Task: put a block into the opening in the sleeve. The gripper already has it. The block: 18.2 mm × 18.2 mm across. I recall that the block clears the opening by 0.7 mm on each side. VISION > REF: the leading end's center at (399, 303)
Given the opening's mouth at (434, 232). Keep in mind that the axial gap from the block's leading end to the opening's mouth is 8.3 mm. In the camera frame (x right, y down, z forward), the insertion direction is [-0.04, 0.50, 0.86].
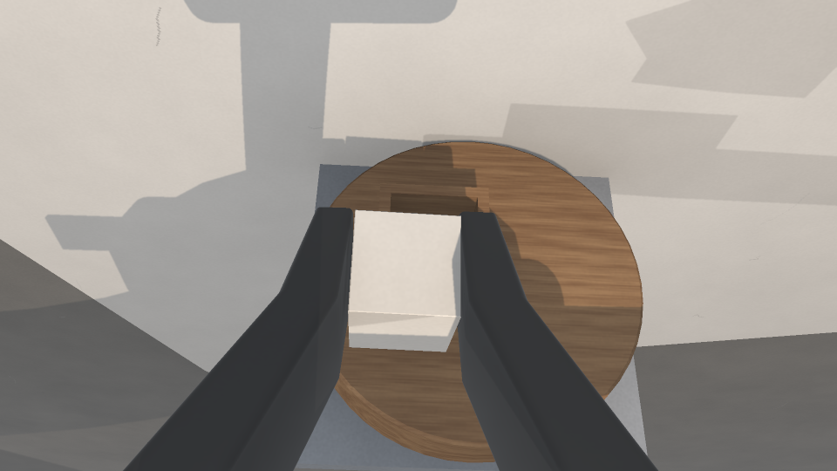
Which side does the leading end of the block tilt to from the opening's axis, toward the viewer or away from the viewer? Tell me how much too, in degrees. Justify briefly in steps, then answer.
Leading end at (399, 303)
20 mm back along its center line: (406, 265)
If it were straight, that would be at (403, 254)
The difference has a component of 9.8 px toward the viewer
At about 5.25 px/mm, that's 9.8 / 5.25 = 1.9 mm
Its back end leans asin(1.9 / 20) = 5° that way, so its leading end points away from the viewer
So: Away, 5°

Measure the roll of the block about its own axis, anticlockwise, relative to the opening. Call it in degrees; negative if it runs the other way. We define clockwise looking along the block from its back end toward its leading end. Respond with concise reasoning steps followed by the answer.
Across its leading end, its midline runs from (352, 301) to (446, 306)
Matched to the opening, that would run from (352, 301) to (446, 306)
So it's rolled about 0°
So: 0

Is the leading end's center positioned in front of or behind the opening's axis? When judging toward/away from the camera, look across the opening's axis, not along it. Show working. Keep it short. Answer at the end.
Leading end at (399, 303), opening at (434, 232)
Gap along the axis ≈ 8.3 mm
Pushed straight in, it lands at (398, 320)
Its miss has a component of 91.9 px toward the viewer
Scale that way ≈ 4.23 px/mm
Offset = 91.9 / 4.23 = 21.7 mm
So: In front

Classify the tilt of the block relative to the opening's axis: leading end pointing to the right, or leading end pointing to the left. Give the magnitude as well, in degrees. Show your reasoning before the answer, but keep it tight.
Leading end at (399, 303)
20 mm back along its center line: (406, 265)
If it were straight, that would be at (403, 254)
The difference has a component of 4.0 px to the right
At about 5.94 px/mm, that's 4.0 / 5.94 = 0.7 mm
Its back end leans asin(0.7 / 20) = 2° that way, so its leading end points to the left
So: Left, 2°

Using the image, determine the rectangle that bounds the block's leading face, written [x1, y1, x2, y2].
[349, 257, 446, 352]

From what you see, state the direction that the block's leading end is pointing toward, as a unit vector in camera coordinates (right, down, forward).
[-0.07, 0.41, 0.91]

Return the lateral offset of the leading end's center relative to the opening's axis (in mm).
22.3 mm
